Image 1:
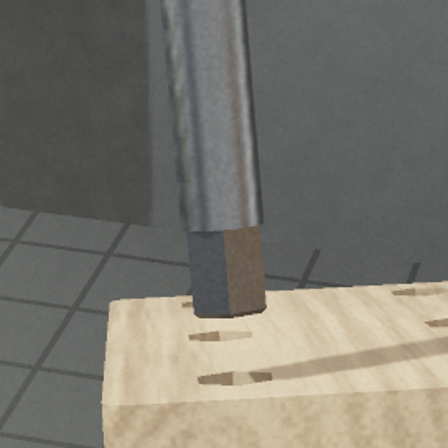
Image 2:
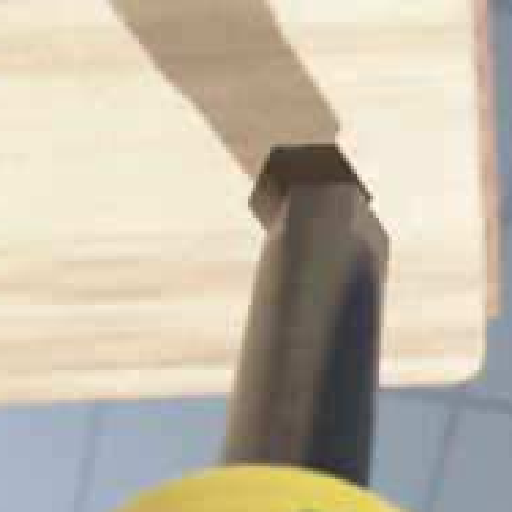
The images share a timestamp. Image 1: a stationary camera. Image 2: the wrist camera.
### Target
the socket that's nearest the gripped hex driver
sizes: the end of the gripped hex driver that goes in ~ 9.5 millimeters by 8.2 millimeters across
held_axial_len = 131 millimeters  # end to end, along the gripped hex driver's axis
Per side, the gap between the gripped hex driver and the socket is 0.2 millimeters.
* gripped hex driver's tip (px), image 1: (230, 313)
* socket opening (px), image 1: (235, 378)
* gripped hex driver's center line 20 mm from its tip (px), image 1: (214, 137)
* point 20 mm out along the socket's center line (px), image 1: (226, 205)
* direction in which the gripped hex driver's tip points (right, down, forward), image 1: [0.09, 0.98, 0.15]
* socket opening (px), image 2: (309, 200)
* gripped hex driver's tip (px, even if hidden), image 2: (327, 236)
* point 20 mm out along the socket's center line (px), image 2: (290, 289)
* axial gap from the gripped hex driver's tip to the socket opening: 8 mm
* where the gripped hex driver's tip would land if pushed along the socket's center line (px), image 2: (334, 203)
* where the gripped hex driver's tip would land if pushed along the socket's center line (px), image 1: (233, 381)

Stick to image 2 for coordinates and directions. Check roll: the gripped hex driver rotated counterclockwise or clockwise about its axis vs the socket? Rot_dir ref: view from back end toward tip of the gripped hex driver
clockwise

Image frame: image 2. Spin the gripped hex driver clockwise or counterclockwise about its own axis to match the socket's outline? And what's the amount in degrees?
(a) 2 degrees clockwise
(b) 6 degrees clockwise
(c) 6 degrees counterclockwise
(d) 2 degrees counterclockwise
d

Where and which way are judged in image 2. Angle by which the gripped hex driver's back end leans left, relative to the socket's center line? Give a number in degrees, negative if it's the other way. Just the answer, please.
-1

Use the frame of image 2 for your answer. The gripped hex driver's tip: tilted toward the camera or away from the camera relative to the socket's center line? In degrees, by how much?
2 degrees toward

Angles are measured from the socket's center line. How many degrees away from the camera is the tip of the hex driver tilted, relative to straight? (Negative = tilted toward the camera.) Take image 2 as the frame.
-2°

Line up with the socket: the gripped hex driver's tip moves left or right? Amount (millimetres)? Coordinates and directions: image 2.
2 mm left

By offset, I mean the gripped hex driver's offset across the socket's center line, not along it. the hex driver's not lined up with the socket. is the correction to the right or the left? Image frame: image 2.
to the left
